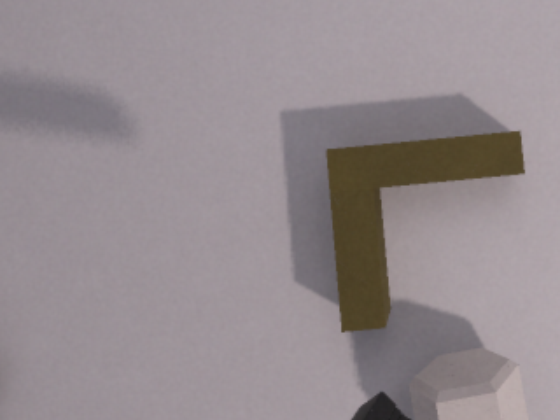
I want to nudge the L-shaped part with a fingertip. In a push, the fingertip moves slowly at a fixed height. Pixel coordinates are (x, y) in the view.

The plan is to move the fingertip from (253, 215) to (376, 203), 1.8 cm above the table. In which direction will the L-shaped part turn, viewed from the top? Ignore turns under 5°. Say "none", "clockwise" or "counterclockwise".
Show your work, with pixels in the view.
In the view, it goes mostly right.
The center of mass is at (399, 198).
The push's line passes through the center of mass.
Pushing right, through the center of mass, slides it with almost no turn.
Answer: none
